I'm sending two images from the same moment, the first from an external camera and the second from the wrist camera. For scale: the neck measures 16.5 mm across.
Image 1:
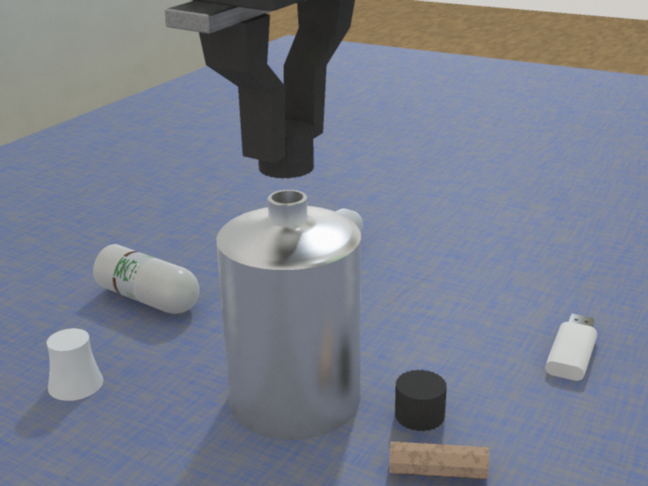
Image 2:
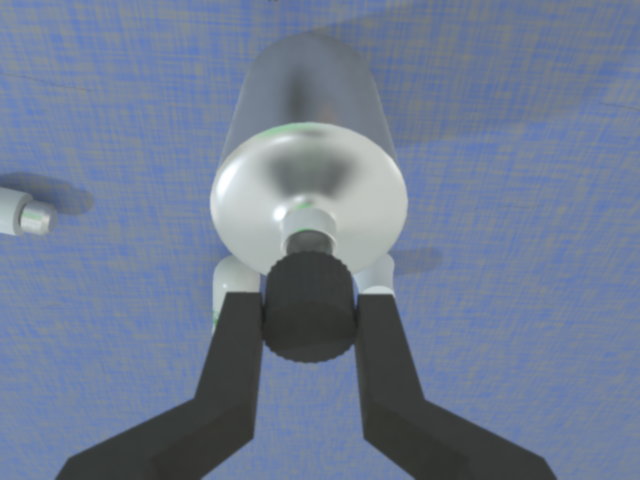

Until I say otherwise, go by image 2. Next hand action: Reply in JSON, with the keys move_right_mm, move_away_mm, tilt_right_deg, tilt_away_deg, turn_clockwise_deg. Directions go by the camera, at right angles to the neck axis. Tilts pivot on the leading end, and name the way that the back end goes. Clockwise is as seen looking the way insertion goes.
{"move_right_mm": 0.0, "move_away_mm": 0.1, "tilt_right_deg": 0, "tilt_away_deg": 0, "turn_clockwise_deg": 0}
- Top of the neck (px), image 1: (287, 197)
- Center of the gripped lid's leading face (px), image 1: (286, 168)
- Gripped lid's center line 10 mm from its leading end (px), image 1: (285, 145)
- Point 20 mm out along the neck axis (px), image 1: (285, 152)
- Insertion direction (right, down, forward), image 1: [0.02, 0.90, 0.44]
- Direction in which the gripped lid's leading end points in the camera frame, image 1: [0.02, 0.90, 0.45]
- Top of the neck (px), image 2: (309, 251)
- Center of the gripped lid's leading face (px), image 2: (309, 283)
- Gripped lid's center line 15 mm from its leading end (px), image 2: (309, 327)
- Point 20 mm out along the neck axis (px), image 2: (309, 302)
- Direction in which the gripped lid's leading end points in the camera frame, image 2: [-0.02, -0.63, 0.77]
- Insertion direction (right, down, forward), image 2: [-0.02, -0.63, 0.77]
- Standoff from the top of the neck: 1.30 cm
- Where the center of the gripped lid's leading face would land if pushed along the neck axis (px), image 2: (309, 250)
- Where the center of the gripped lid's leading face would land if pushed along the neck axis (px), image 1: (287, 197)
